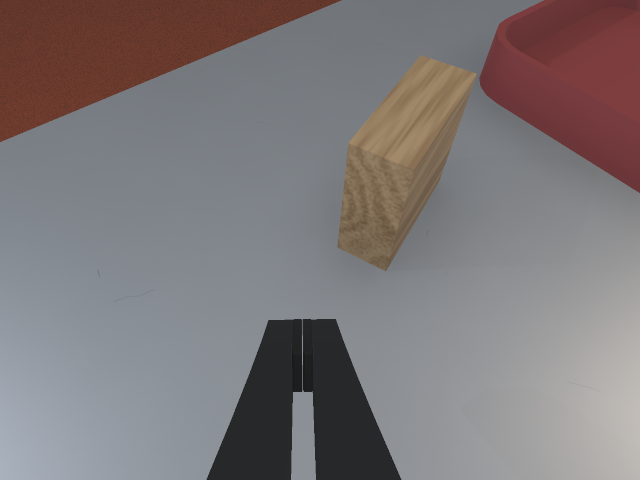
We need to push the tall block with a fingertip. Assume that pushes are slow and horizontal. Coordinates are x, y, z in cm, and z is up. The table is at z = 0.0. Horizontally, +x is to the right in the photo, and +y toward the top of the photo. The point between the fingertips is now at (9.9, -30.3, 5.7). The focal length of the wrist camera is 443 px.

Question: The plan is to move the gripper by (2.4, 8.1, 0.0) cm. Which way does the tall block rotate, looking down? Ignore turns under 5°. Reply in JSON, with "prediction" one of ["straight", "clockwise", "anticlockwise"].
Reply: {"prediction": "clockwise"}

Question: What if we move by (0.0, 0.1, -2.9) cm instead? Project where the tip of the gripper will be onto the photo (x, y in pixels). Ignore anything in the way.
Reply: (302, 370)

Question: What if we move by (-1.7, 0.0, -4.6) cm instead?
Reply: (254, 388)

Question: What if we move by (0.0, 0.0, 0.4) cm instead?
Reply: (302, 329)

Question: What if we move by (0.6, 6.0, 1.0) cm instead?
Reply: (323, 158)

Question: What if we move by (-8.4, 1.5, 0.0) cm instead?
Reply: (14, 285)
